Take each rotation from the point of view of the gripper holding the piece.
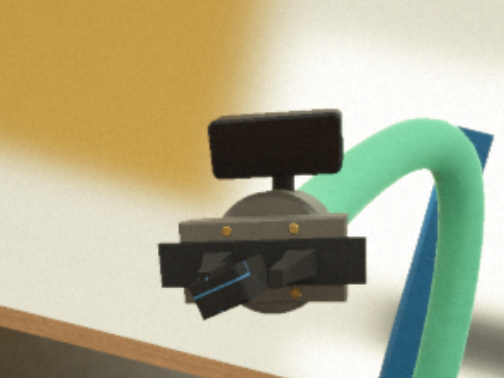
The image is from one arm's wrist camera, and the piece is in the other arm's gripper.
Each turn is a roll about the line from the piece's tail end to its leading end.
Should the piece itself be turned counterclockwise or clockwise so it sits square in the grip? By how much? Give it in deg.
22 degrees counterclockwise
